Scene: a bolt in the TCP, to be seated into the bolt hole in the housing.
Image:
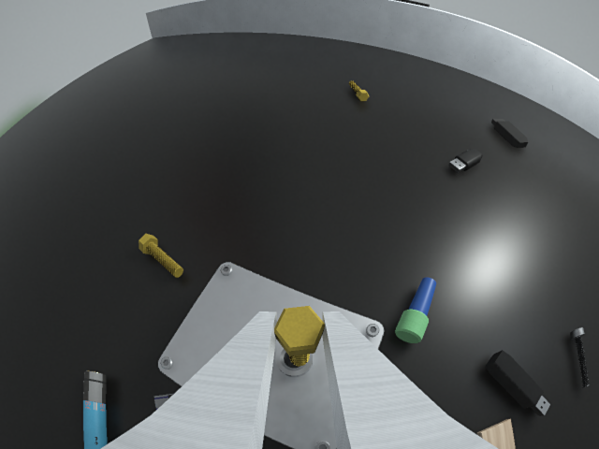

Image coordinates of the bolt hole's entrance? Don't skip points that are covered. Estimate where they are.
(293, 357)
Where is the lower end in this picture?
(299, 357)
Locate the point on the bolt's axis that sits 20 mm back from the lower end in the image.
(299, 346)
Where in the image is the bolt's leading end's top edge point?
(299, 348)
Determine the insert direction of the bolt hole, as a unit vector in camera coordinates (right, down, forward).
[0.04, 0.62, 0.78]
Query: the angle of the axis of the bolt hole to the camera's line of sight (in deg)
11.5
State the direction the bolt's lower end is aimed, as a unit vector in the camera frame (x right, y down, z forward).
[0.00, 0.62, 0.78]
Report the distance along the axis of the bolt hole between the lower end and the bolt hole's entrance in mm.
Hard to tell when looking along the axis: probably 0 to 10 mm. A side view would help.
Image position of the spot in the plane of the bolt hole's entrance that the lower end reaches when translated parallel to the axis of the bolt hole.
(299, 358)
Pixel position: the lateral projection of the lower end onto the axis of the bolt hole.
(293, 356)
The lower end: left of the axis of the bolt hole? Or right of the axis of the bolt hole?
Right
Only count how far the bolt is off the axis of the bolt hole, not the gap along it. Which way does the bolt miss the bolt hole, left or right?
right
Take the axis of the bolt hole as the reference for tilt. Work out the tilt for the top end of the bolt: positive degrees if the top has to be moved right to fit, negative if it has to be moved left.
-2.3°
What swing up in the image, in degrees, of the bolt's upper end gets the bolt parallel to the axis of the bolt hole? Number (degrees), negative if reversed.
-0.3
